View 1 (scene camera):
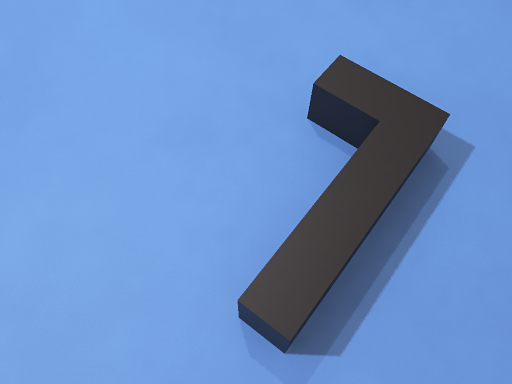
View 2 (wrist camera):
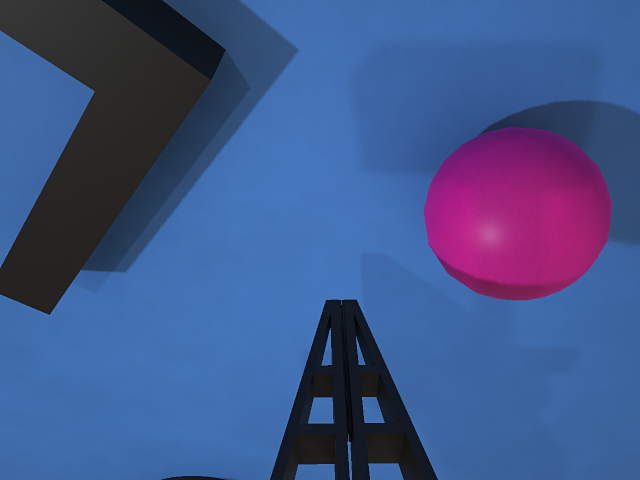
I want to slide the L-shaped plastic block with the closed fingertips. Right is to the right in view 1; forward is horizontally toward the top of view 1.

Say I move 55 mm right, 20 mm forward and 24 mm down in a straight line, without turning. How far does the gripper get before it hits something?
About 31 mm
